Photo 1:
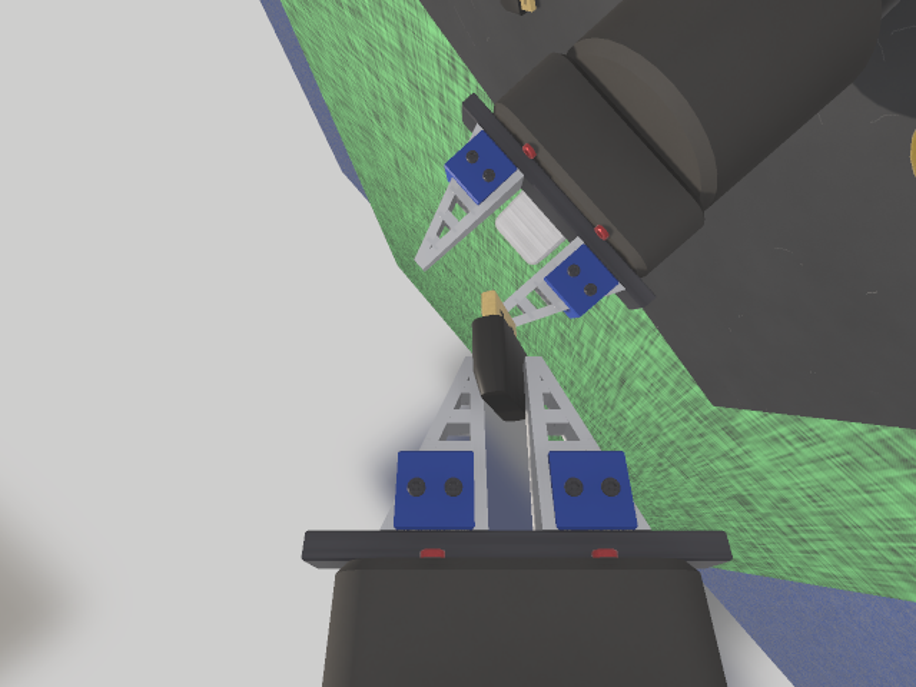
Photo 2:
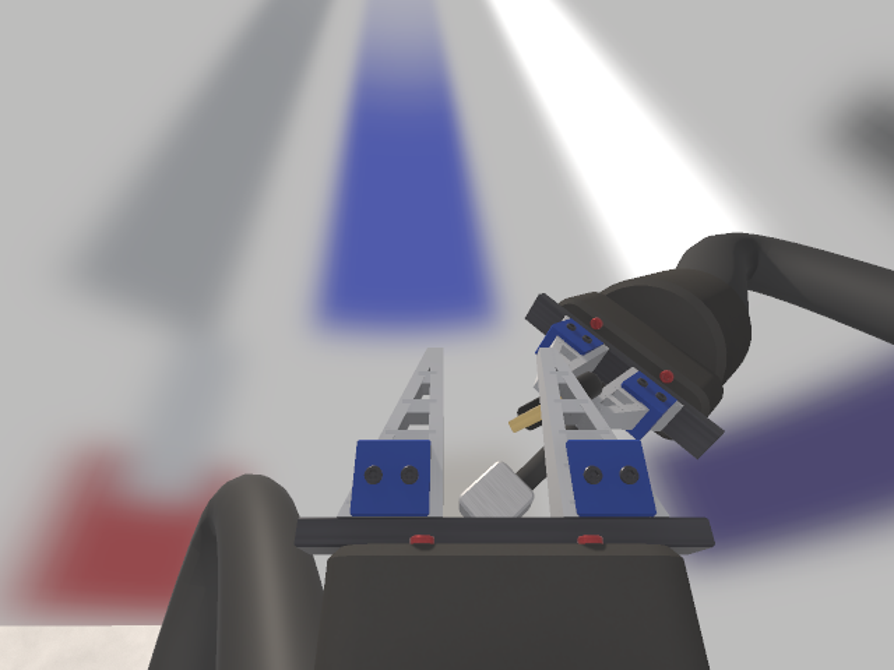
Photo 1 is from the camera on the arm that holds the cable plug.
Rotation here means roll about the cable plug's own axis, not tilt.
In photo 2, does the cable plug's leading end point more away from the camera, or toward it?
toward
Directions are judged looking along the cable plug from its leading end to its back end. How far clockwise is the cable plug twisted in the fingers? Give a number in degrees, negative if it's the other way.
23.1
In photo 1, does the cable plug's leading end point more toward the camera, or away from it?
away
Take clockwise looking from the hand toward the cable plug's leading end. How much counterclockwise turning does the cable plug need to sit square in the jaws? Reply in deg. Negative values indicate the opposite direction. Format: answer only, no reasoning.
-23.1
